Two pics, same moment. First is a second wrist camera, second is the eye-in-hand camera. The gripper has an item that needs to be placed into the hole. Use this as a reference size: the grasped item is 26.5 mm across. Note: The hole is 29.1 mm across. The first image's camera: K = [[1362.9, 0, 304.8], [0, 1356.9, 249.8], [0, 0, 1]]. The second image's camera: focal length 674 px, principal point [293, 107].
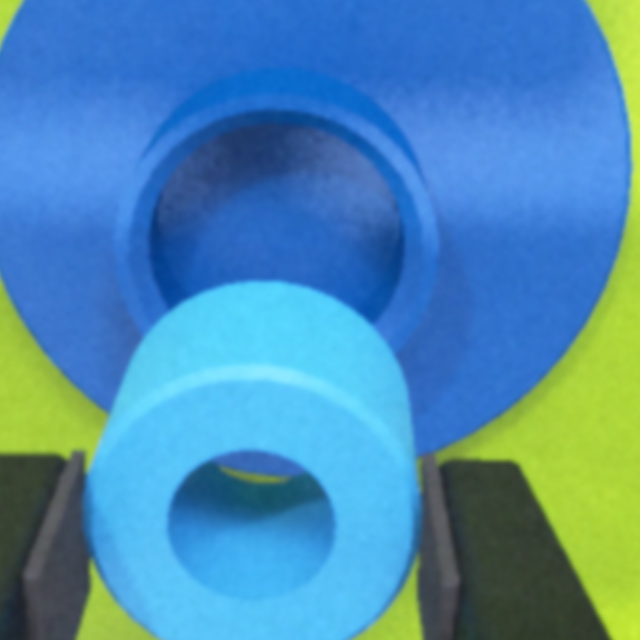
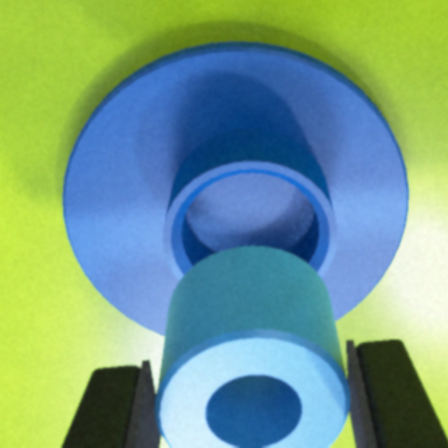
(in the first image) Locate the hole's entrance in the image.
[276, 253]
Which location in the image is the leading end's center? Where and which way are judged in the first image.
[264, 418]
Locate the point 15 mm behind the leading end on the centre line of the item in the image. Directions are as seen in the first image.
[255, 496]
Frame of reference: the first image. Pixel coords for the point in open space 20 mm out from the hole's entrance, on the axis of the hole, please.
[269, 316]
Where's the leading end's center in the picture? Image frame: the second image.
[250, 315]
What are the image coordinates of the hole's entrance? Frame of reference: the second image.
[251, 239]
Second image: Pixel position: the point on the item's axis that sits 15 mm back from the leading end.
[253, 385]
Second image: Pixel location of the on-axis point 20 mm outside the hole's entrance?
[252, 301]
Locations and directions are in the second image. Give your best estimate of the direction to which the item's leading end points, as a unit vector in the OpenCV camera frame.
[-0.08, -0.37, 0.93]
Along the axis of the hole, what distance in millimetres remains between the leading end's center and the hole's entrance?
31.1 mm
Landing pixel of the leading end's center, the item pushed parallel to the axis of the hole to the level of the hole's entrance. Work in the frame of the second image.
[249, 215]
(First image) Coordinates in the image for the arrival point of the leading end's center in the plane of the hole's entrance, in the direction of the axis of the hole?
[275, 302]
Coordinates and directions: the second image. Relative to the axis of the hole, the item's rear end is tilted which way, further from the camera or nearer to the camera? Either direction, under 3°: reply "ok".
ok
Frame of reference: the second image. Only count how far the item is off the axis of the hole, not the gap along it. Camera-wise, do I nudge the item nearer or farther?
farther
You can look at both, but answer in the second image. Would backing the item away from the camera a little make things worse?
No
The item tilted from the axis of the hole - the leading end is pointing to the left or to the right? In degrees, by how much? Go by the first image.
right, 1°
